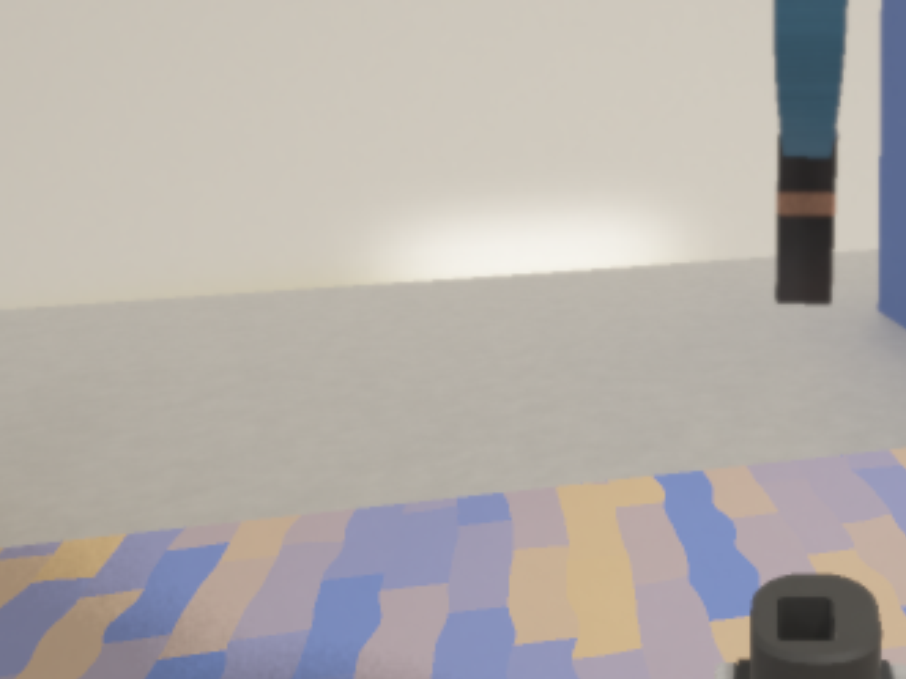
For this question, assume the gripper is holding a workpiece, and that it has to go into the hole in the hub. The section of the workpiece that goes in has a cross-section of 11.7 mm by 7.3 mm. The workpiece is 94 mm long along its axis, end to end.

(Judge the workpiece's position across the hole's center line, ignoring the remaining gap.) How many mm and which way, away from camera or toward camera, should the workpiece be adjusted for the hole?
2.0 mm toward the camera.
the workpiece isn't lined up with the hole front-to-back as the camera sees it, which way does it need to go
forward, toward the camera
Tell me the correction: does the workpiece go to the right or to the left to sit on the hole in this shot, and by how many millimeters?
To the right, 1.0 millimeters
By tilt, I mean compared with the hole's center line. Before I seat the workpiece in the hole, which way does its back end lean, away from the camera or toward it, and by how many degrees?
Toward the camera, by 3 degrees.
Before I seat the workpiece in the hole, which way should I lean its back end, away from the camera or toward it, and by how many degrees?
Away from the camera, by 3 degrees.
